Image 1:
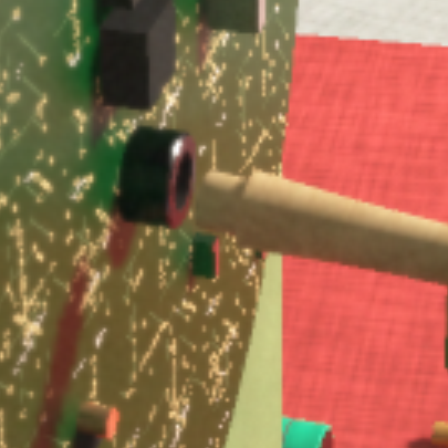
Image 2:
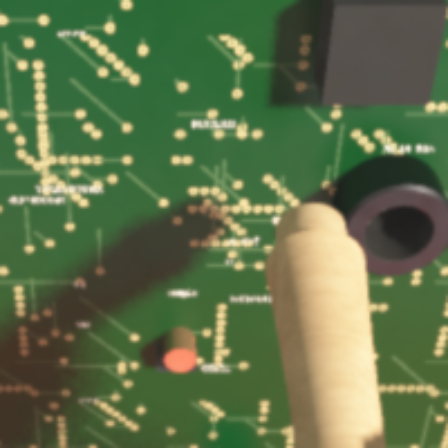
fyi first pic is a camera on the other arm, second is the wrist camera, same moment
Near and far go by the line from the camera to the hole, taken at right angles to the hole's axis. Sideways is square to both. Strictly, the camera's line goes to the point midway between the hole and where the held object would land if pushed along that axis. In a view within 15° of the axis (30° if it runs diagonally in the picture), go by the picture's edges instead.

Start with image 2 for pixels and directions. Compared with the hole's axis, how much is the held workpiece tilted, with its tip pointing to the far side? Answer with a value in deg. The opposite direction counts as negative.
-3
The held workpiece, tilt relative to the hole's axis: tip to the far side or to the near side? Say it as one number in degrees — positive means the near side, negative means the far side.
3
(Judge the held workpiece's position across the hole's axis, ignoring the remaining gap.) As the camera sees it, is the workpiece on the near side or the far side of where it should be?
the near side
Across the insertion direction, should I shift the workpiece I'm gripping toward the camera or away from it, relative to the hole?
I should shift it away from the camera.
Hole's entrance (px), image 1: (183,180)
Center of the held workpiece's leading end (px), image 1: (203,198)
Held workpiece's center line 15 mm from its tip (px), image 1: (326,227)
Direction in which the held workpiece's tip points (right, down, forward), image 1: [-0.94, -0.21, 0.29]
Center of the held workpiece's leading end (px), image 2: (309,228)
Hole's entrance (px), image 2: (398,234)
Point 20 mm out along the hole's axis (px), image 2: (444,365)
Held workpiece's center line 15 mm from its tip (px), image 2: (325,339)
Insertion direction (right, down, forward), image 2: [0.00, -0.61, 0.79]
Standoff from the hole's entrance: 6 mm
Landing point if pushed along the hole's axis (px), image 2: (301,195)
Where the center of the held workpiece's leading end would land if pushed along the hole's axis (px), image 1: (155,191)
